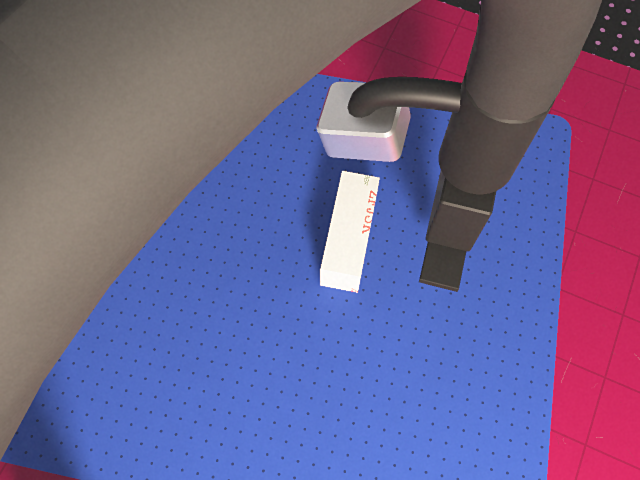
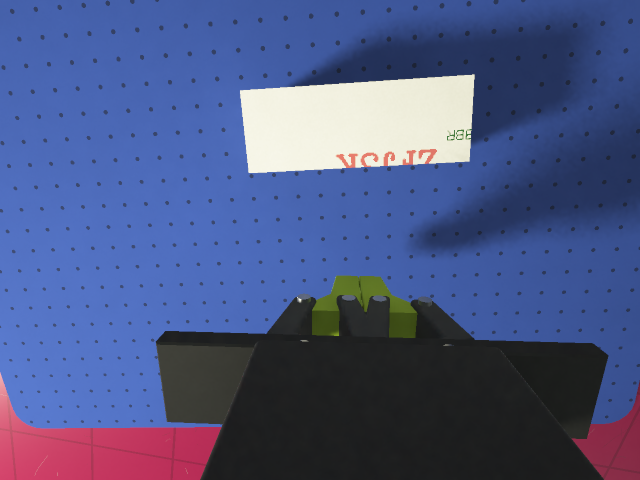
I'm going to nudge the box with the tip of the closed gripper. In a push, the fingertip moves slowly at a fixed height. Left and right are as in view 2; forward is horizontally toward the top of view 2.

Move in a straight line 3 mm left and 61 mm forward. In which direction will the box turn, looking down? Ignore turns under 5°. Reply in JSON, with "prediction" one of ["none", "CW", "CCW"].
{"prediction": "none"}

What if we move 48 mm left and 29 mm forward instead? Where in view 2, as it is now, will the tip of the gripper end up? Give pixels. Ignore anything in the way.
[240, 219]

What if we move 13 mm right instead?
[388, 288]
